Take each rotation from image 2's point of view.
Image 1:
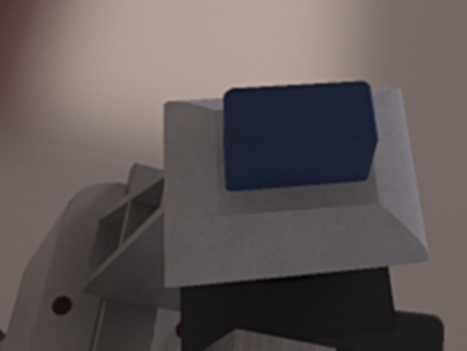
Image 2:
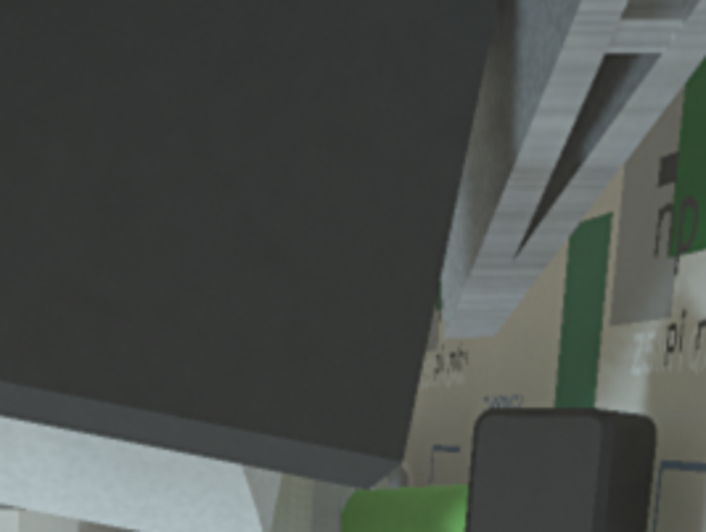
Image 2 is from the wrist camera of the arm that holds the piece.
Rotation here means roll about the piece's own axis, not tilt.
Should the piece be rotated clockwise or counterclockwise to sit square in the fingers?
Counterclockwise

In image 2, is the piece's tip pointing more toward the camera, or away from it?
Away
